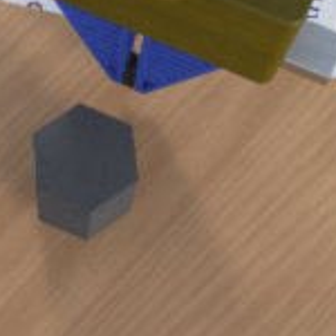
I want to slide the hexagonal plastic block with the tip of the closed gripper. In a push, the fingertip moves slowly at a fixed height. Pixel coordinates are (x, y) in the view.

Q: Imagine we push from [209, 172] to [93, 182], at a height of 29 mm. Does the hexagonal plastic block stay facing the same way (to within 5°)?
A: No.
